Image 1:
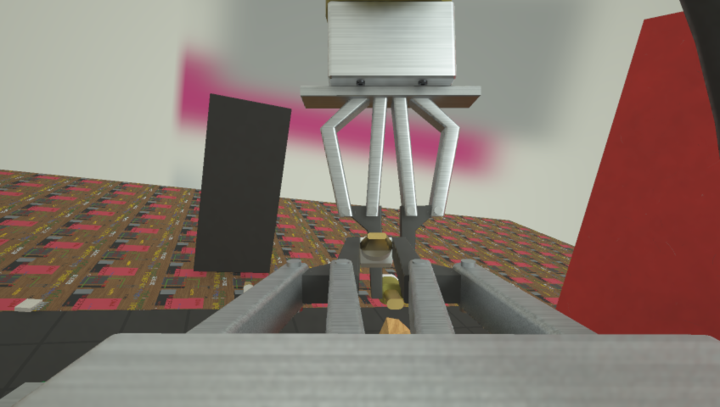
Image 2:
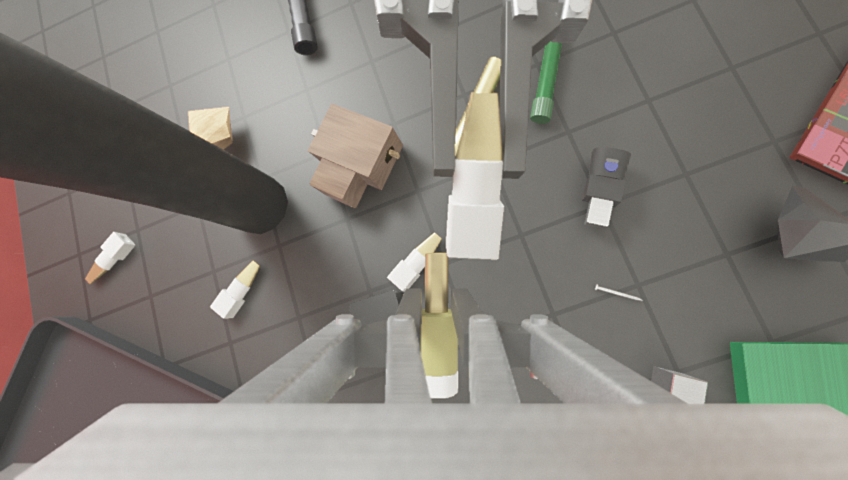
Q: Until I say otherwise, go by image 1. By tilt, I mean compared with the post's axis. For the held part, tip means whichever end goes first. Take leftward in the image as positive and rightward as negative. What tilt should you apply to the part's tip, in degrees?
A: 2°

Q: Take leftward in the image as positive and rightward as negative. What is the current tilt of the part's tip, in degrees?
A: -2°

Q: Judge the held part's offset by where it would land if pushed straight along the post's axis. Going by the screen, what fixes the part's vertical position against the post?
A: Bring it lower

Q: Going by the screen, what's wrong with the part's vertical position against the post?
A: It's high

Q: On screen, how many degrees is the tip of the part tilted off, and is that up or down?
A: 16°, down

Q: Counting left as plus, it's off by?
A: 10.3 mm

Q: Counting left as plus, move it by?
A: -10.3 mm

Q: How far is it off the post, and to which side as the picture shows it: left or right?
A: 10.3 mm to the left
